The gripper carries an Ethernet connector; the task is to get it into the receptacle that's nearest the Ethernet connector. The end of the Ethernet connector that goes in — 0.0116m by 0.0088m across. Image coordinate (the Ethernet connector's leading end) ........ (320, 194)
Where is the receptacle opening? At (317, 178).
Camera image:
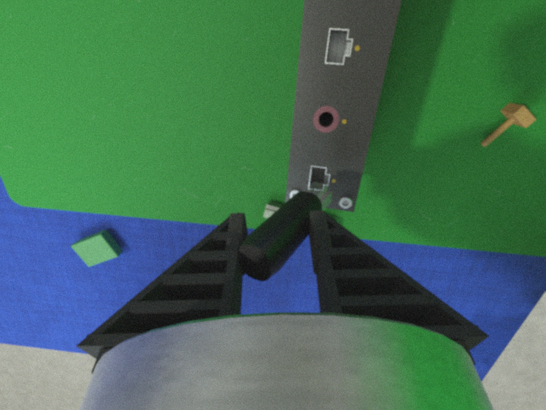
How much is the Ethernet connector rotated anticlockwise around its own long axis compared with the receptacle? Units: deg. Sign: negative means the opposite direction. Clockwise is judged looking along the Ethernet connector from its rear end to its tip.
6
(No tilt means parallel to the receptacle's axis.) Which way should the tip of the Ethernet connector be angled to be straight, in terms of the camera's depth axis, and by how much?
Away from the camera, 4°
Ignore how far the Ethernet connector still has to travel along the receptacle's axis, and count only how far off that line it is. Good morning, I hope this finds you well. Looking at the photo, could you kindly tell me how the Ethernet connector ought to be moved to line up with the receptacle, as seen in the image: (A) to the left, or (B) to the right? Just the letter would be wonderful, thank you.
A
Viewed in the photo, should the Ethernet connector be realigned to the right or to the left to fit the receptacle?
Left
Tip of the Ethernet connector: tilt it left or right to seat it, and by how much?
Left by 17°
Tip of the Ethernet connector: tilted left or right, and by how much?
Right by 17°
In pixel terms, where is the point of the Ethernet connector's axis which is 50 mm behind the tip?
(264, 251)
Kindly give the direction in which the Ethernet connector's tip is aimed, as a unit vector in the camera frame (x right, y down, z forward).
[0.49, -0.42, 0.76]
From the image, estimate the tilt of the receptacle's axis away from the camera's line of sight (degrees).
21 degrees
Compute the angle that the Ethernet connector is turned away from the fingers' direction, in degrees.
34 degrees
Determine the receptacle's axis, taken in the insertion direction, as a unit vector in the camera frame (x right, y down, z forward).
[0.20, -0.45, 0.87]
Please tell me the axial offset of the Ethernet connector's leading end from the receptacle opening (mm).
19.6 mm
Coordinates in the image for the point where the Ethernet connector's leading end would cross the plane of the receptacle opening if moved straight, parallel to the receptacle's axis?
(322, 179)
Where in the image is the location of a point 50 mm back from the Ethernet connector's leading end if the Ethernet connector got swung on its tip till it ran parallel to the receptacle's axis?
(310, 258)
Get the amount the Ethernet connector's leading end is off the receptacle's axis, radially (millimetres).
2.9 mm
